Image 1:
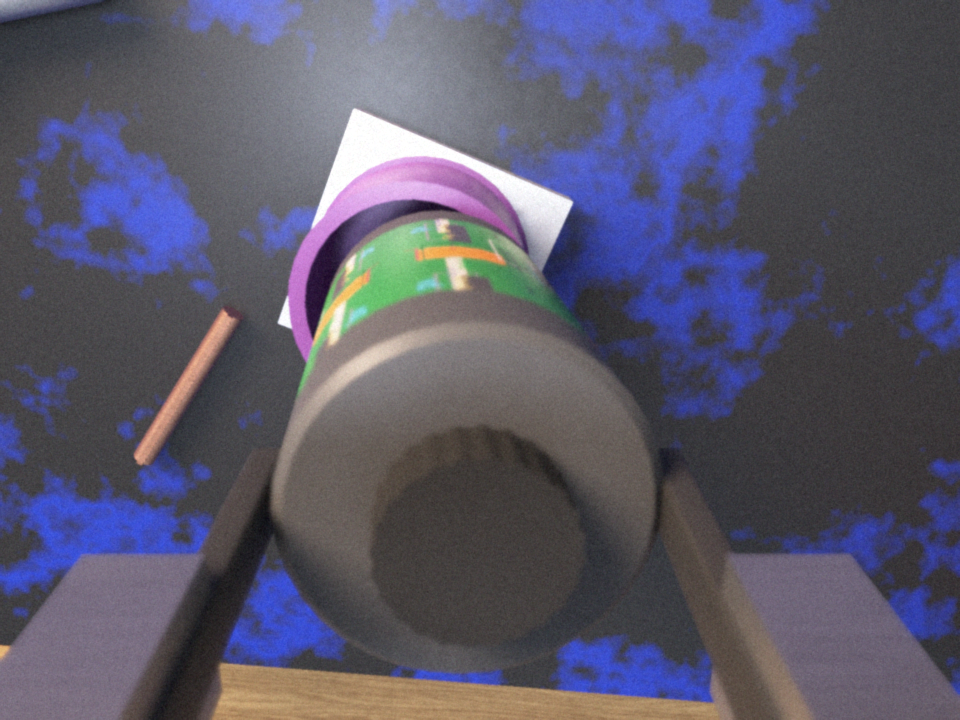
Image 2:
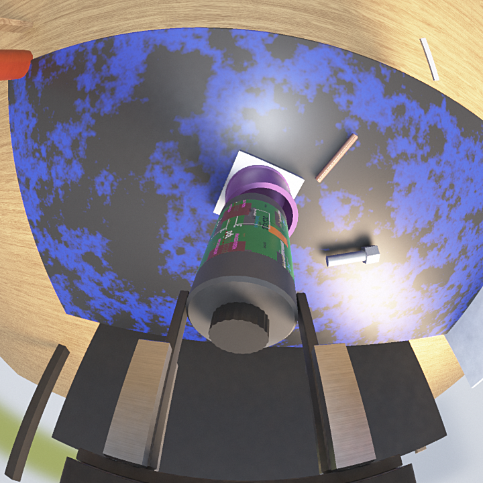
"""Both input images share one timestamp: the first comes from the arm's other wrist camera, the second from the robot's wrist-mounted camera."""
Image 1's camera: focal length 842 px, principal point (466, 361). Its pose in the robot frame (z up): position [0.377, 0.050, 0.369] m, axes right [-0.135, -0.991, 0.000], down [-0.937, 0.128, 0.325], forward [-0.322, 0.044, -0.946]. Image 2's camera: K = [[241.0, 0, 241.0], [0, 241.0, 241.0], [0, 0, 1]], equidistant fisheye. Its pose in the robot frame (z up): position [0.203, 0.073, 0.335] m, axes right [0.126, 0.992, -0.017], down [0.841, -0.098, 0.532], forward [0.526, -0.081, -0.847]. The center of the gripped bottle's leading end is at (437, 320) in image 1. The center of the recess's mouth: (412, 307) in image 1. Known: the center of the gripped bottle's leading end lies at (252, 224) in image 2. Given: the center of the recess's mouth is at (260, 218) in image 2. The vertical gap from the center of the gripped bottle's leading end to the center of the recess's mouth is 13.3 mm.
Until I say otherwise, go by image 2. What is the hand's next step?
Tilt the gripped bottle's back end 4.6° to the right, pivoting on its leading end. Move the gripped bottle 8.2 mm to the right and 1.5 mm away from the viewer. Then push it straight in.
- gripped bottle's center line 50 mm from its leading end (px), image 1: (447, 379)
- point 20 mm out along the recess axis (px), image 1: (407, 325)
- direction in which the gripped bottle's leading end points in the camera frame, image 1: [-0.08, -0.32, 0.94]
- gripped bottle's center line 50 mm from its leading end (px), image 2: (249, 254)
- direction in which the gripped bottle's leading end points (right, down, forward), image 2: [0.10, -0.53, 0.84]
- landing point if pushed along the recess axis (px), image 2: (252, 217)
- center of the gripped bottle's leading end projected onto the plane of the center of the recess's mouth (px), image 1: (439, 308)
